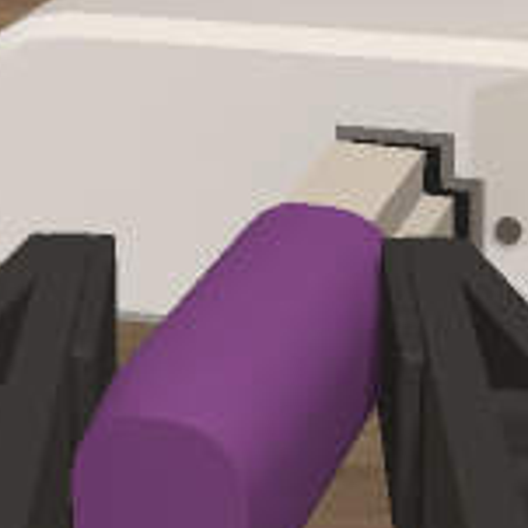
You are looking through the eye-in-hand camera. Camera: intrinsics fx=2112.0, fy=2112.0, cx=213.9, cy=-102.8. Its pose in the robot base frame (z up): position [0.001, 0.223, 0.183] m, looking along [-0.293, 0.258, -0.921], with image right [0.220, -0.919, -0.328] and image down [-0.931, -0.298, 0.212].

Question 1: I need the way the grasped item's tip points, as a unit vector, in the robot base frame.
[0.00, 0.00, -1.00]

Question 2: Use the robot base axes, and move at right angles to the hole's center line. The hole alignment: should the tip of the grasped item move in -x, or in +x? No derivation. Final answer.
-x

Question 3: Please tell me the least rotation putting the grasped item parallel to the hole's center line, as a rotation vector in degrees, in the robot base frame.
[0, 0, 0]

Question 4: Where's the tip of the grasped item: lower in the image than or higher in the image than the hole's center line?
higher

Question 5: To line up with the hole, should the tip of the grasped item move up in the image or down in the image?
down

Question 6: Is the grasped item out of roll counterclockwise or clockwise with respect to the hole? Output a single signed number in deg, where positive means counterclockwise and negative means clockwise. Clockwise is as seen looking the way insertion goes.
-2

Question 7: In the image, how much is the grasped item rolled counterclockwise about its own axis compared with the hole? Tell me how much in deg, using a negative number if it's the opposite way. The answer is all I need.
-2
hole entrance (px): (395, 218)
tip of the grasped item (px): (378, 220)
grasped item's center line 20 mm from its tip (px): (298, 330)
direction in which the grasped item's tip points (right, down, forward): [0.33, -0.21, 0.92]
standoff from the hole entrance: 4.7 mm
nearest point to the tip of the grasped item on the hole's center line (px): (379, 241)
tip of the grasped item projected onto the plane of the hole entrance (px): (394, 198)
